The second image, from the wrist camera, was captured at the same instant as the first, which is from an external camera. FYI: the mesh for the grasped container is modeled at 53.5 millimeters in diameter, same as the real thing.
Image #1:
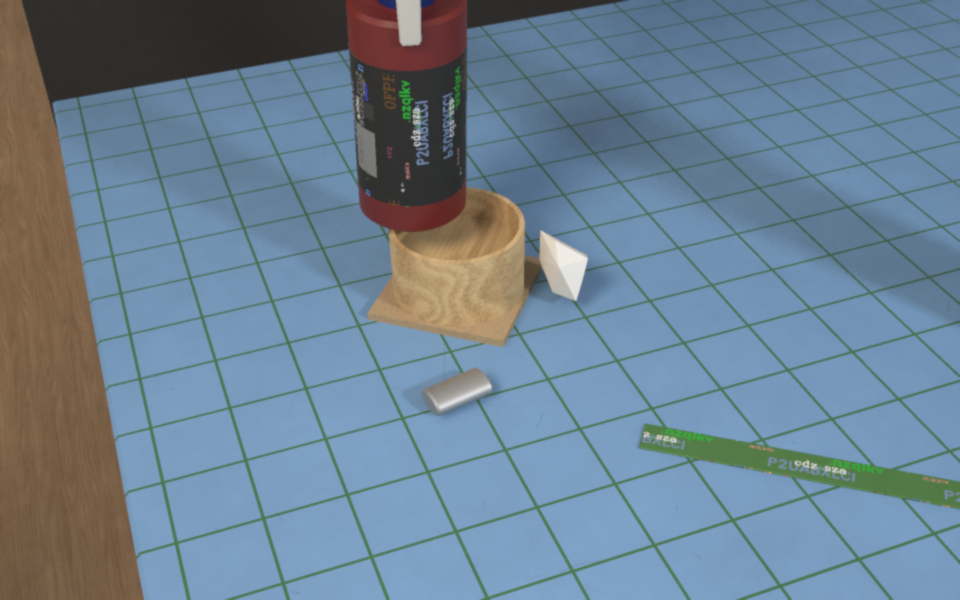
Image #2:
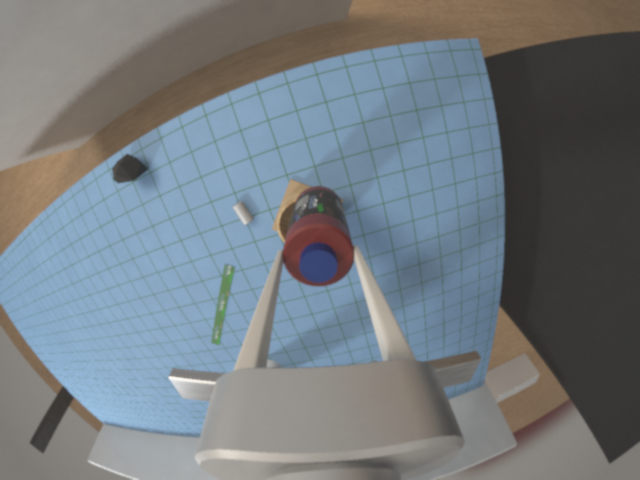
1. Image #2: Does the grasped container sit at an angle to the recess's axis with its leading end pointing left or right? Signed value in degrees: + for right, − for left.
1.5

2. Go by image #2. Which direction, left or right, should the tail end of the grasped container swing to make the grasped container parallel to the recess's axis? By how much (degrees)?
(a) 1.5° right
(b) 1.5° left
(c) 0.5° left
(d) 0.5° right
a

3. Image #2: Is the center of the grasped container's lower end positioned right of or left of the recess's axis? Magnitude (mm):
14.0 mm right

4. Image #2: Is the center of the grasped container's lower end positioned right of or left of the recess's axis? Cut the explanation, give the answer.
right

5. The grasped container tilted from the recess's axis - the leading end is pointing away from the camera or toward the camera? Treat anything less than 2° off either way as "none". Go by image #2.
none

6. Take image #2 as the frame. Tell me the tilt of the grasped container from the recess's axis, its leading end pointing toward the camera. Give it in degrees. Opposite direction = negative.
1.4

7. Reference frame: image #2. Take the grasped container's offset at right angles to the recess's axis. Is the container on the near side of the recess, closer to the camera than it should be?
Yes

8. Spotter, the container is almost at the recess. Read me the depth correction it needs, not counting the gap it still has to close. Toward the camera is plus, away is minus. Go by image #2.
-21.0 mm
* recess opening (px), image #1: (456, 223)
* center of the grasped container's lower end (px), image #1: (412, 203)
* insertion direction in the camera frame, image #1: [0.01, 0.79, 0.62]
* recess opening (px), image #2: (306, 225)
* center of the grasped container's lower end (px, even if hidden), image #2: (318, 209)
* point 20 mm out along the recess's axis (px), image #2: (305, 232)
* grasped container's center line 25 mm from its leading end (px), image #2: (318, 217)
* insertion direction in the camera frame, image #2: [-0.03, -0.41, 0.91]
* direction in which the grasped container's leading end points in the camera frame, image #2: [0.00, -0.43, 0.90]
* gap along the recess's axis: 4.2 mm
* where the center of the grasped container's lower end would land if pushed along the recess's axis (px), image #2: (318, 207)
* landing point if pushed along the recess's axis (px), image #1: (413, 210)
